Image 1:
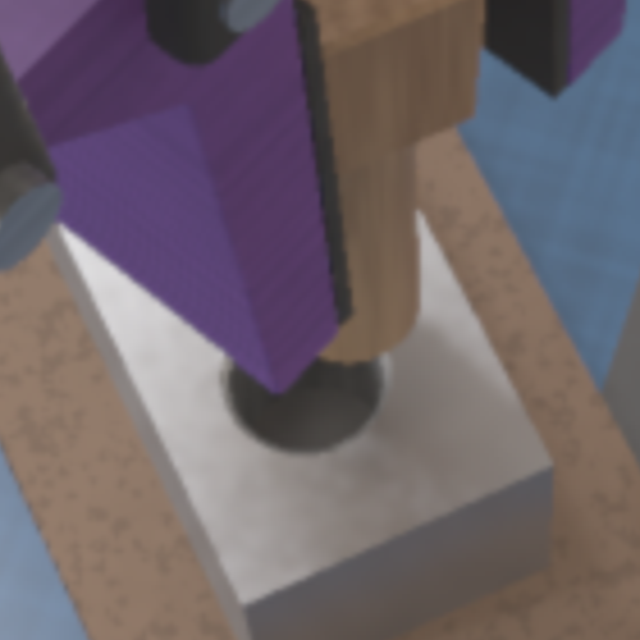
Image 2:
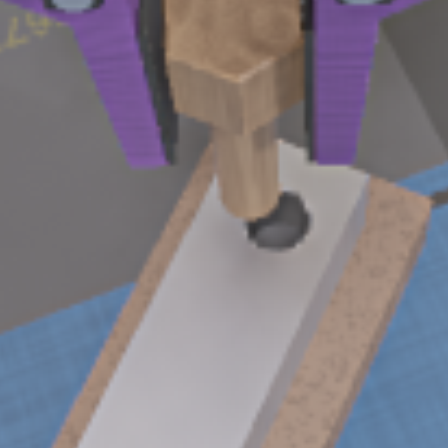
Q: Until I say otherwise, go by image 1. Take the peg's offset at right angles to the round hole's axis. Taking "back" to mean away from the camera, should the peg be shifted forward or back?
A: forward

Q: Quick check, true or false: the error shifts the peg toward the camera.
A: False

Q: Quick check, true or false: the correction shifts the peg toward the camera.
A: True

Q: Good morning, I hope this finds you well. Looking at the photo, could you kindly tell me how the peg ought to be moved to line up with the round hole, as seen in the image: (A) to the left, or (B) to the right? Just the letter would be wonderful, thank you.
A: A
